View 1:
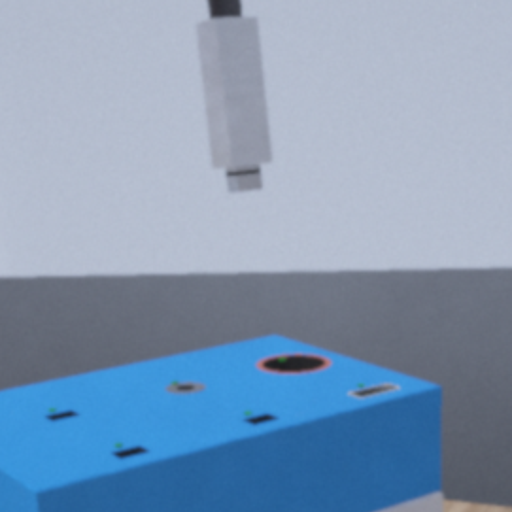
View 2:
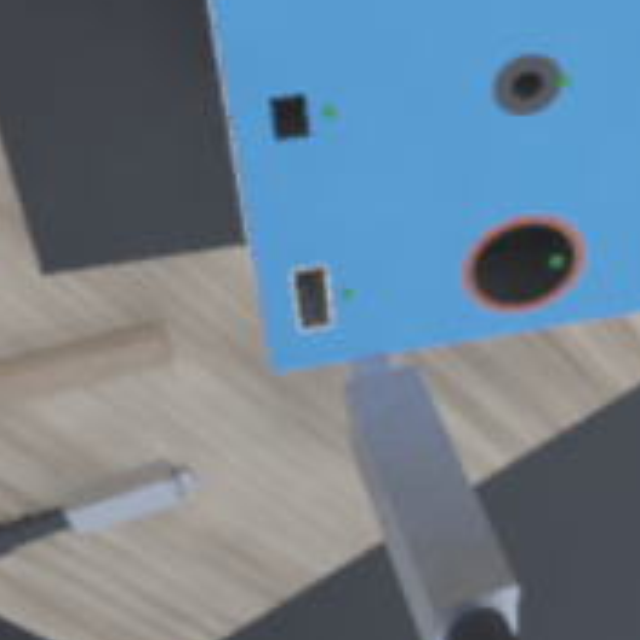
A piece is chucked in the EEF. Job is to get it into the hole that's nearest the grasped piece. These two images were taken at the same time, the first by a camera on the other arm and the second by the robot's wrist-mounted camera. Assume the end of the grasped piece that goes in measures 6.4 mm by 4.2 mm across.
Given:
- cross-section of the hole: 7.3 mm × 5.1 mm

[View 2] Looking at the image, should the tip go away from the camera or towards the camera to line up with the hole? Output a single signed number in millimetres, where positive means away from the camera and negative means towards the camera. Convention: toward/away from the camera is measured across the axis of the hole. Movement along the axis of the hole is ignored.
0
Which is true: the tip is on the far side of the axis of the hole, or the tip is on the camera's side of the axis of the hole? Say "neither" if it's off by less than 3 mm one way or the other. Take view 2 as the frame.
neither
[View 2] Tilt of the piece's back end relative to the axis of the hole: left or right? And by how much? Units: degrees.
6.4° right
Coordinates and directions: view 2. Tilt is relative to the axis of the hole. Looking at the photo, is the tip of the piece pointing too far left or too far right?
It's pointing too far left.
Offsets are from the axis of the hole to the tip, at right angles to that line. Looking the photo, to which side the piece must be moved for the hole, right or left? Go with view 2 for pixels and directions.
Left
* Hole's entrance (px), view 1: (261, 419)
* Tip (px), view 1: (245, 190)
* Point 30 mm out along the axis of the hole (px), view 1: (255, 292)
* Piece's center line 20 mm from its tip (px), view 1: (234, 96)
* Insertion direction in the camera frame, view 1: [0.03, 0.94, 0.33]
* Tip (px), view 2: (368, 373)
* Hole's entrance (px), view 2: (290, 117)
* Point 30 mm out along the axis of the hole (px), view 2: (319, 251)
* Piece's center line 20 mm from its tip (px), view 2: (424, 507)
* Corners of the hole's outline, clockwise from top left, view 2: (268, 98), (305, 93), (310, 136), (274, 141)
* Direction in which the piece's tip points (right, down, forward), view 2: [-0.33, -0.62, 0.72]
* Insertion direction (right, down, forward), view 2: [-0.22, -0.64, 0.73]
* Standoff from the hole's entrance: 52 mm
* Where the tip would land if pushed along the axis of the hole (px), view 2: (306, 116)
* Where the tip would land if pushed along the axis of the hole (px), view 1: (256, 416)
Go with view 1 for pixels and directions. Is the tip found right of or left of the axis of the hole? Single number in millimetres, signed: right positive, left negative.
-1
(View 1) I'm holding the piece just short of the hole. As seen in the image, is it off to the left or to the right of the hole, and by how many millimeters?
To the left, 1 mm
